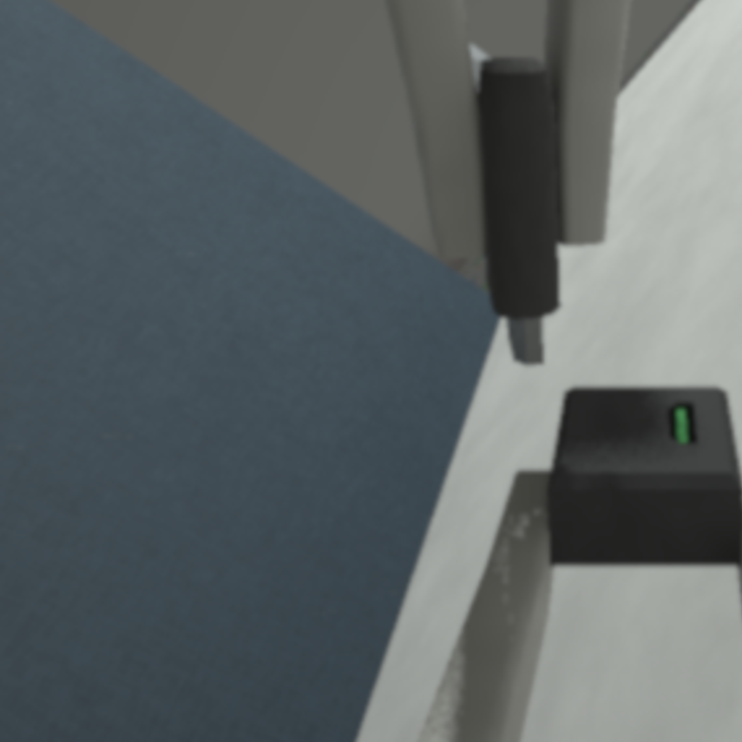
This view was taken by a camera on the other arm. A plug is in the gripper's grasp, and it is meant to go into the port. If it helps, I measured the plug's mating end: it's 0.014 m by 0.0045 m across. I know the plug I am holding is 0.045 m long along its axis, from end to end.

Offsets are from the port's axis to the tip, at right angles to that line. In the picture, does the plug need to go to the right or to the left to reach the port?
It needs to go to the right.
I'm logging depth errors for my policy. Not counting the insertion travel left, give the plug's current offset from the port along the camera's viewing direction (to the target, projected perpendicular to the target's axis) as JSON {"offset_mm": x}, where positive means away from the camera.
{"offset_mm": -5}
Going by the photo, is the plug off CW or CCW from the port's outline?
It's off 13° CCW.
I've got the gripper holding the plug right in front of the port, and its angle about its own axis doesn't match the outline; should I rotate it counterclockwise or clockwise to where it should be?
Rotate it 13° clockwise.
